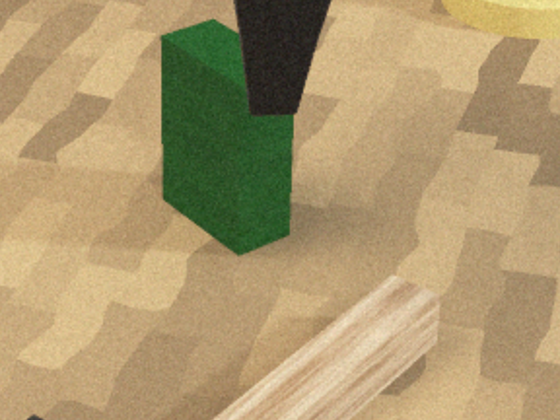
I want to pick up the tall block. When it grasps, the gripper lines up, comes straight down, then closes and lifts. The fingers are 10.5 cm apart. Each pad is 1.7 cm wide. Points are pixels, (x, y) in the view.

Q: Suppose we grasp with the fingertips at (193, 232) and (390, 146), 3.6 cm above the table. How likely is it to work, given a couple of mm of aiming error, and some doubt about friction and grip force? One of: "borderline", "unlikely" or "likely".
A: unlikely
